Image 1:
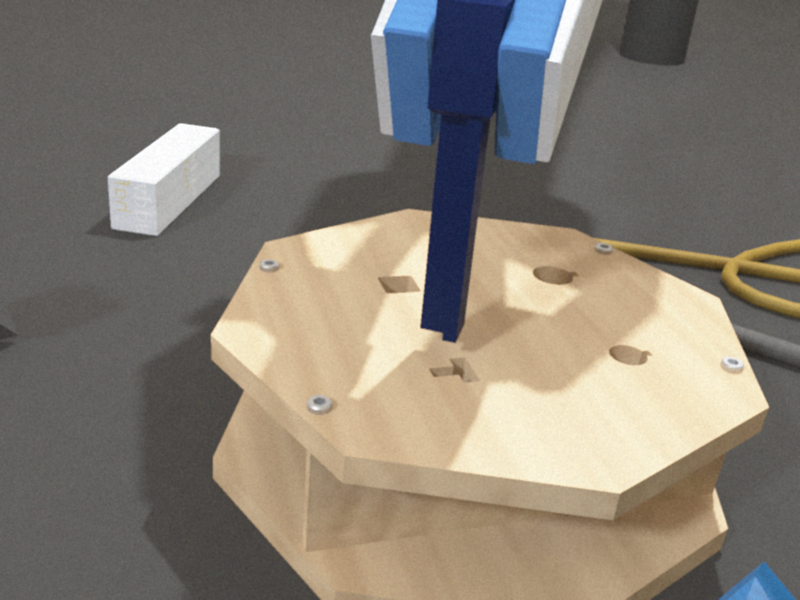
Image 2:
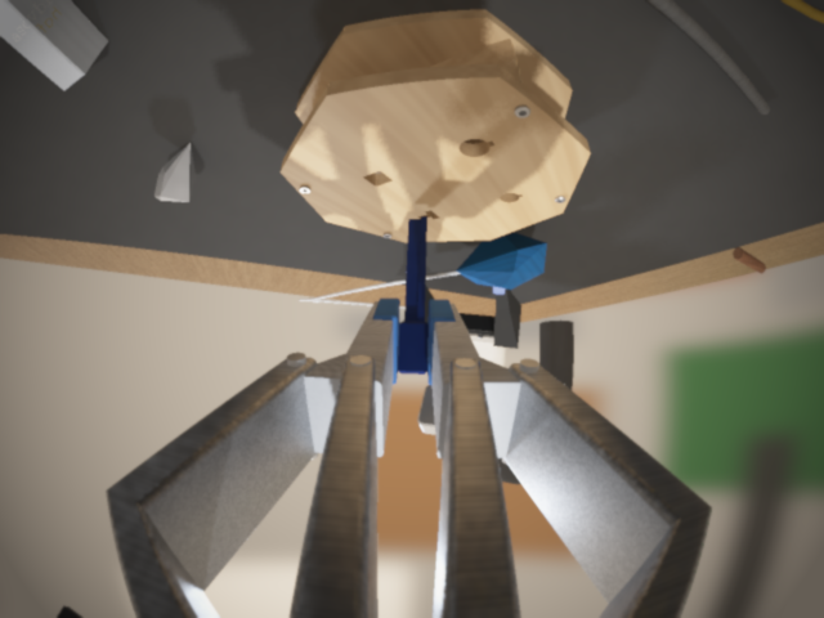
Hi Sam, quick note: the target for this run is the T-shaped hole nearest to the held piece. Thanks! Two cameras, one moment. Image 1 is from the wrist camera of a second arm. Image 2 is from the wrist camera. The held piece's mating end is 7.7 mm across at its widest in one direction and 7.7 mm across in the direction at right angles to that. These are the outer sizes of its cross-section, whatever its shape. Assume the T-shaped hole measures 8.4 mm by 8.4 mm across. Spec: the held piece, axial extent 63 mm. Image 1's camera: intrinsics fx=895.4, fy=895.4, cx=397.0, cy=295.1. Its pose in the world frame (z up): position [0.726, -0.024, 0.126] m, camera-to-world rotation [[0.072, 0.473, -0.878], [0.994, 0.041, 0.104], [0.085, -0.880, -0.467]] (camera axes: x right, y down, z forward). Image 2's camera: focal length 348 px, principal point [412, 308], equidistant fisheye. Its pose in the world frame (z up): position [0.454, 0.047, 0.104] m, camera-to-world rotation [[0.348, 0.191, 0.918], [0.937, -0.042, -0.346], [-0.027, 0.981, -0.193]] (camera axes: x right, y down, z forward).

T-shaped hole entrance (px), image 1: [452, 370]
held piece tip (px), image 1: [440, 329]
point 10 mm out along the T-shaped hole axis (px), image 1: [458, 324]
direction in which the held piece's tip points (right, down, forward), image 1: [-0.07, 0.88, 0.47]
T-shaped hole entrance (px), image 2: [427, 216]
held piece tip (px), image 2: [417, 220]
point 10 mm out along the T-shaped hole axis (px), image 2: [427, 236]
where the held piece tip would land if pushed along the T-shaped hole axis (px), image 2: [418, 209]
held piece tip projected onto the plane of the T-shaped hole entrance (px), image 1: [437, 351]

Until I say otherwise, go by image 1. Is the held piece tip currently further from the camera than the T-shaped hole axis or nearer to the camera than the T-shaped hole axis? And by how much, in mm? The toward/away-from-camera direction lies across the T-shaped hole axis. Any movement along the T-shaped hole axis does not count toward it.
6.4 mm further

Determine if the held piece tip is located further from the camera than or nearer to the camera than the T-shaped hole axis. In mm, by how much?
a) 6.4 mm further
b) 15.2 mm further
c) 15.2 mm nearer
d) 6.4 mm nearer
a

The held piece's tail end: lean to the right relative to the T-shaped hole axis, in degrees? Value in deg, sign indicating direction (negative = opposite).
-1

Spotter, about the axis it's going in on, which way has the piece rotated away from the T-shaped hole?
Clockwise

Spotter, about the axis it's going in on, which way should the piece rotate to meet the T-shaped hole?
Counterclockwise
